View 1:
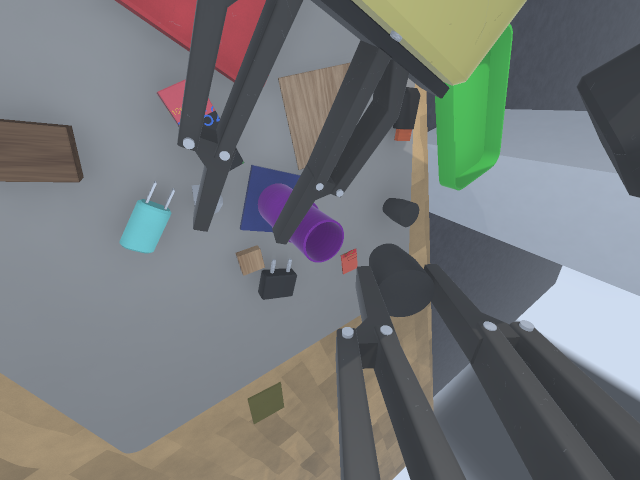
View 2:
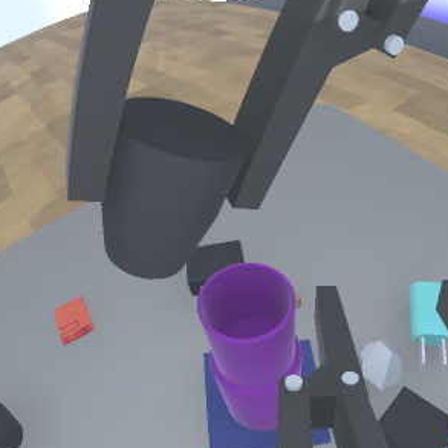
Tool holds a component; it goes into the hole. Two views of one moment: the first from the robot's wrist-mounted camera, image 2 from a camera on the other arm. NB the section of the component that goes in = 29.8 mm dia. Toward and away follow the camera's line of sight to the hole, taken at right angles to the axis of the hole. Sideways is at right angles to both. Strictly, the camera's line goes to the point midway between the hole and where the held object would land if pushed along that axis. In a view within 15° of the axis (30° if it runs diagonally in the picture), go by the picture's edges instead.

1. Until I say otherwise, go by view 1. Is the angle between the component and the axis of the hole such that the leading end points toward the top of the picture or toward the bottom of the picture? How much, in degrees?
Up, 18°
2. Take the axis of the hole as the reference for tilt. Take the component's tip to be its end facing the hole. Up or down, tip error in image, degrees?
Up 18°
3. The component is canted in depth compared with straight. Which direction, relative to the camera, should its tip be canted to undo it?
Toward the camera
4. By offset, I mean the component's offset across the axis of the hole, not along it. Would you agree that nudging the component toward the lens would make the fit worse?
No
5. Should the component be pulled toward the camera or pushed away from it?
pulled
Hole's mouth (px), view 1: (324, 241)
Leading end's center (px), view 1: (386, 258)
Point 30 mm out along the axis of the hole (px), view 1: (349, 261)
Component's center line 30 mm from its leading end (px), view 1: (401, 287)
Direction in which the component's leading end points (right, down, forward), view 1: [-0.04, -0.46, 0.89]
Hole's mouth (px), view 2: (245, 299)
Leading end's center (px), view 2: (146, 248)
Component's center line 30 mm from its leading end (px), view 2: (173, 149)
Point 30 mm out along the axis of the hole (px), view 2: (235, 239)
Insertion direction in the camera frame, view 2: [0.04, 0.68, 0.73]
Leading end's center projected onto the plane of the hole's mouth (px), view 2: (177, 322)
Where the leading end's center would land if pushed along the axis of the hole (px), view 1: (352, 236)
